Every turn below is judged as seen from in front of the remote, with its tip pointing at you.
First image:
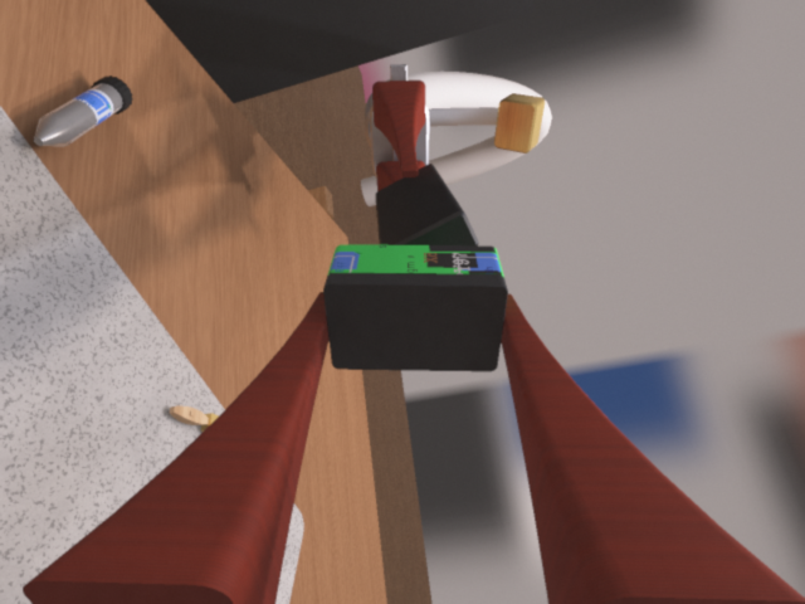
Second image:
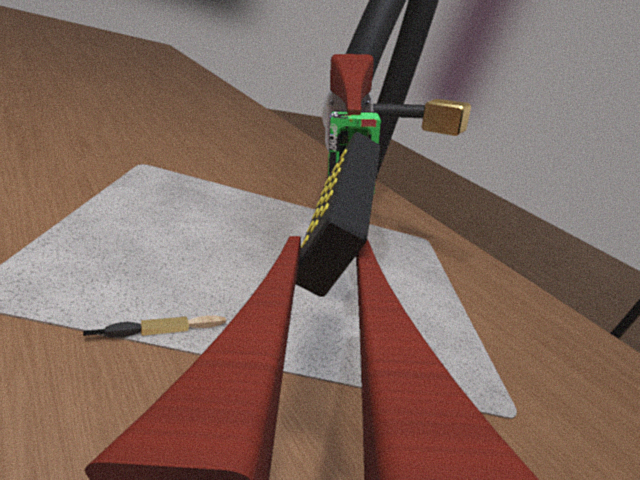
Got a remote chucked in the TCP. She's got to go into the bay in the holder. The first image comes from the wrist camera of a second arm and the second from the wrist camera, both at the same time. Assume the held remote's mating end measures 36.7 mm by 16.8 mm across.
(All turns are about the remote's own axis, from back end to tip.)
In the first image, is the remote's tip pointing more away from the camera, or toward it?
toward
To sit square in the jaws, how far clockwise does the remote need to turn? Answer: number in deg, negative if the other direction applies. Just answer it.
+26
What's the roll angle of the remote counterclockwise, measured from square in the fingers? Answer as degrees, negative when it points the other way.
+26
